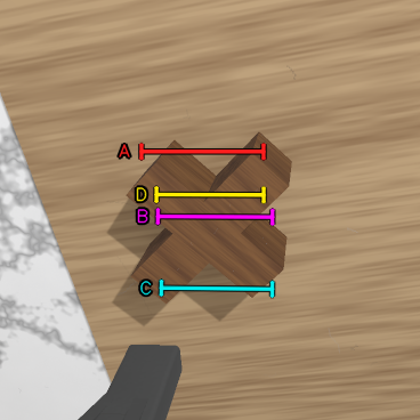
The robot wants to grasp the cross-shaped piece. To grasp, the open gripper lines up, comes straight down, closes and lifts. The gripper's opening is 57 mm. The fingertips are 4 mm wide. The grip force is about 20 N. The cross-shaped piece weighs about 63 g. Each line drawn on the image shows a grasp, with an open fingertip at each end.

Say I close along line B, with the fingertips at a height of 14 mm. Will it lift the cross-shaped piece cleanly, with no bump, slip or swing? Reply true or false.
true
